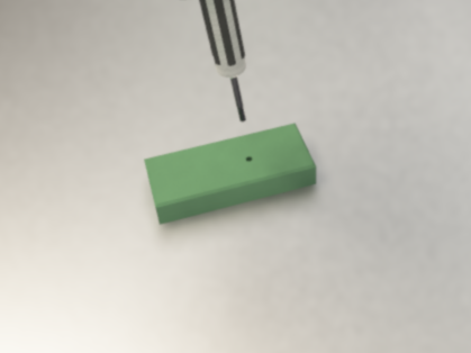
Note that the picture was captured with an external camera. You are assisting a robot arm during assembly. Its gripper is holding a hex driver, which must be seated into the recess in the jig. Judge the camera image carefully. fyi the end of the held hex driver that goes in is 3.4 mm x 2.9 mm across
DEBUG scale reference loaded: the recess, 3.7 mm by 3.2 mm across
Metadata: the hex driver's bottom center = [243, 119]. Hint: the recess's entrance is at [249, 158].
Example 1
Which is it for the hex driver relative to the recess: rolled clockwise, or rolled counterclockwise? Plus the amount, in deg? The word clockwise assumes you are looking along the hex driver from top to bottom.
Hard to tell from this view: probably between 49.0 deg clockwise and 5.0 deg counterclockwise. A closer look or another angle would help.
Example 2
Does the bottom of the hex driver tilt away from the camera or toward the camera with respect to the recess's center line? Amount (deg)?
2.3 deg away
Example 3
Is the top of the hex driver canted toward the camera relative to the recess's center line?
yes
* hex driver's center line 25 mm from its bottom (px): [234, 81]
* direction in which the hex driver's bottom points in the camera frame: [0.10, 0.69, 0.71]
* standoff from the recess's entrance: 27 mm
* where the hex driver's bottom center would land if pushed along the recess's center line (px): [246, 159]
